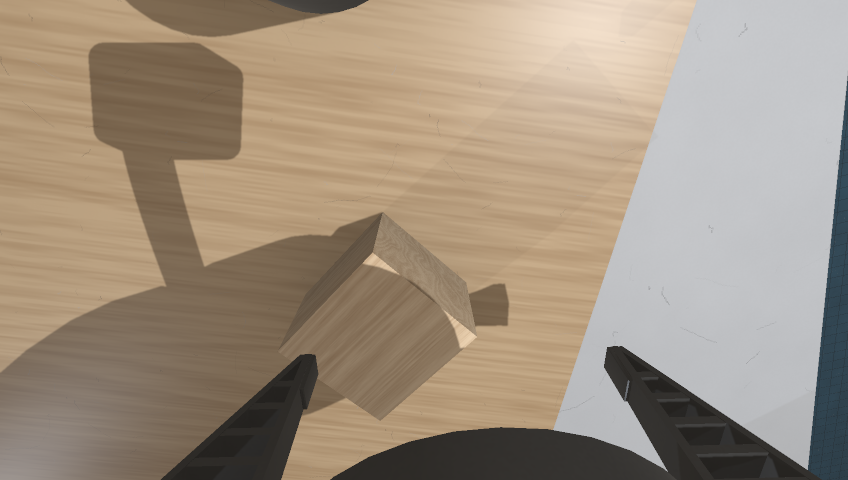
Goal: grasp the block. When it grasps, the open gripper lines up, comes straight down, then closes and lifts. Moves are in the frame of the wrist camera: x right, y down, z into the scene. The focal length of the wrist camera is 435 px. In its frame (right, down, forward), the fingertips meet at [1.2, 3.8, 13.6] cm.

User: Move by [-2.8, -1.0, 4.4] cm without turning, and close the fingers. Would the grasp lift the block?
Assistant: Yes

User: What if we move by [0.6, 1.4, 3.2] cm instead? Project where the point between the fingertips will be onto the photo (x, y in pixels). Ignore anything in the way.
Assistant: [468, 372]

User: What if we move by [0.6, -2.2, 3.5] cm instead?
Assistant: [469, 280]

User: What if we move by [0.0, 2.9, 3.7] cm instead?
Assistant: [452, 406]

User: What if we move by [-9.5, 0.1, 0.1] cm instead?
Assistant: [157, 362]
